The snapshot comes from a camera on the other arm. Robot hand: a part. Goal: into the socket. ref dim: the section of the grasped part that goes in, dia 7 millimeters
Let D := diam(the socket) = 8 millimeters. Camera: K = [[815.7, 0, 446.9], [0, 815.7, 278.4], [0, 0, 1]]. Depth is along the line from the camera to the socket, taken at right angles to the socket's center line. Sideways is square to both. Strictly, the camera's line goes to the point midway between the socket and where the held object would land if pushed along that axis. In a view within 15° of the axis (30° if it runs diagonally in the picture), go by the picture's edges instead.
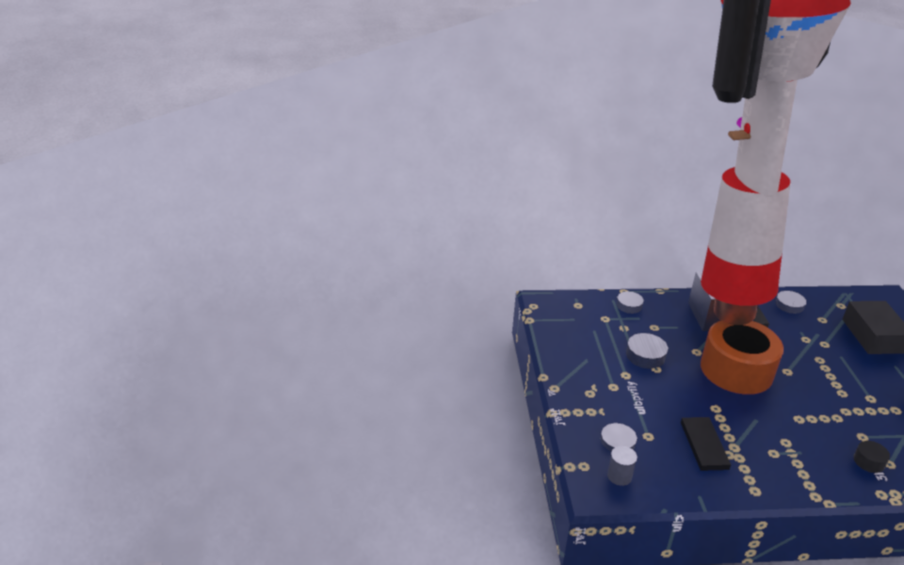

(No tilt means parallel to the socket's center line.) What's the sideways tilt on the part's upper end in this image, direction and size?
Left, 6°
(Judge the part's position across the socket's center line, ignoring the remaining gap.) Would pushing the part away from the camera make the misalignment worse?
Yes
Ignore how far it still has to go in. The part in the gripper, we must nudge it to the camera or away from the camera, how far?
To the camera, 3.0 mm.
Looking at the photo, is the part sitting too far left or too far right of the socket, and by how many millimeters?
Too far left, 3.1 mm
